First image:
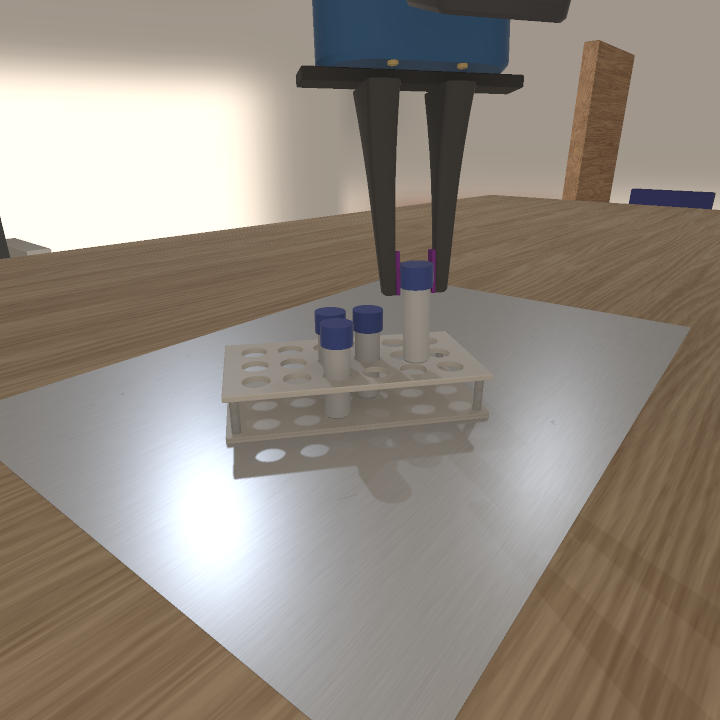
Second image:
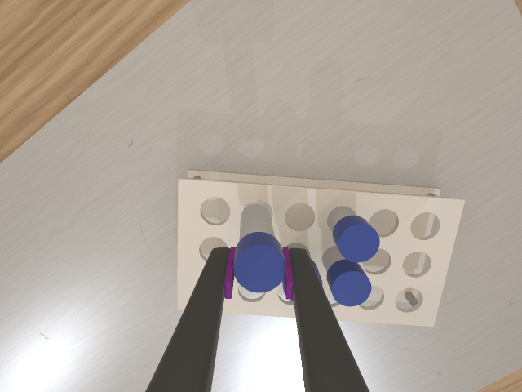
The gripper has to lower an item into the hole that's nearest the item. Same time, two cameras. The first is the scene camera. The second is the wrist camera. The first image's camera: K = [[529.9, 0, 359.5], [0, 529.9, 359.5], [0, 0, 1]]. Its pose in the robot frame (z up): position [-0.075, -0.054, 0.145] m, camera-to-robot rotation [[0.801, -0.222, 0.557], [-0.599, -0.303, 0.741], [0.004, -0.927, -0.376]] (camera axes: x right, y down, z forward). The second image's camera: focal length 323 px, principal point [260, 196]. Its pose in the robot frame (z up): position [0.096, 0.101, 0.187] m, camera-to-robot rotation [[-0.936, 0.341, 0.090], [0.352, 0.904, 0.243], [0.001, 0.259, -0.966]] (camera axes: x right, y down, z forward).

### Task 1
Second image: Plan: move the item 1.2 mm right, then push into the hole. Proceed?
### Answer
No. Swing the item's back end 3 degrees left, pivoting on its tip. Then make that move, and push it straight in.
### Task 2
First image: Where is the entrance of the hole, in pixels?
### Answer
[413, 369]
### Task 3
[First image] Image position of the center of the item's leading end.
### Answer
[416, 358]
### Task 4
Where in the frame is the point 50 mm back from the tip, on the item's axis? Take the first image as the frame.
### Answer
[416, 271]
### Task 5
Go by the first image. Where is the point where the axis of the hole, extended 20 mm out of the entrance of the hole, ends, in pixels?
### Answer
[415, 335]
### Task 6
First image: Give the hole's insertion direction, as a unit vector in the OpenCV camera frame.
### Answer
[0.00, 0.93, 0.38]
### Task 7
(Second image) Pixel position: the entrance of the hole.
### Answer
[257, 214]
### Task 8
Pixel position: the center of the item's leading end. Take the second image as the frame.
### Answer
[255, 217]
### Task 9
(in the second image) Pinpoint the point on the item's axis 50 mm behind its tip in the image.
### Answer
[259, 263]
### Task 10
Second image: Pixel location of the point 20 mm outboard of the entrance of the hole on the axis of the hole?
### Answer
[257, 228]
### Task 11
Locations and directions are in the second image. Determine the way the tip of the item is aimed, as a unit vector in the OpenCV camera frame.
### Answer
[-0.05, -0.26, 0.97]
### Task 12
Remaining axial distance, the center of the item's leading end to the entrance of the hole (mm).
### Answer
6.3 mm
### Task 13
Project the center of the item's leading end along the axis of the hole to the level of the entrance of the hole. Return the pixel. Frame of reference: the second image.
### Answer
[255, 213]
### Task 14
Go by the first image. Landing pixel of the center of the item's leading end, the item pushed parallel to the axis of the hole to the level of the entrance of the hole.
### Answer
[415, 369]
